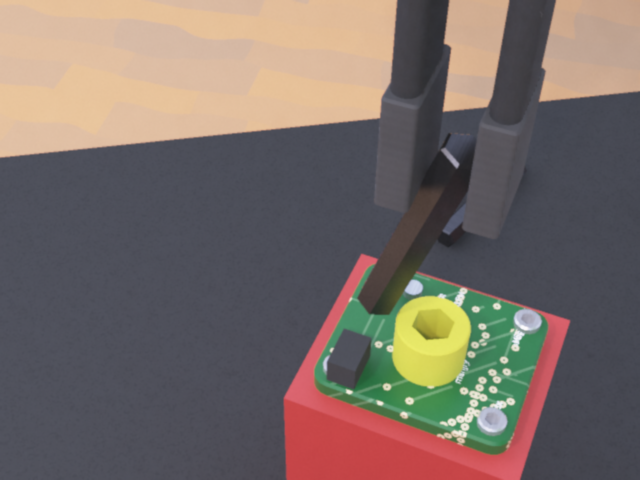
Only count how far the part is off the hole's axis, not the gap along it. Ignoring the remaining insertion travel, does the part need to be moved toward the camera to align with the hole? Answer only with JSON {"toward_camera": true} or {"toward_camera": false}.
{"toward_camera": true}
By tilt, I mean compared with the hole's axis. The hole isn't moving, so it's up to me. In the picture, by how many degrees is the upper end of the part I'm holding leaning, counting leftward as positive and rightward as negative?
-15°
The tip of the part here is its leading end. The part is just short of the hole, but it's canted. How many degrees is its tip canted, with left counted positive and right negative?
+15°
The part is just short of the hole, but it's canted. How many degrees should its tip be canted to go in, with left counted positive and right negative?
-15°
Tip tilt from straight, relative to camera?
6° away from the camera.
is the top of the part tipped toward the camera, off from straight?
yes
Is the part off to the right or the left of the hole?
It's off to the left.
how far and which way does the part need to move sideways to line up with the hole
14 mm right
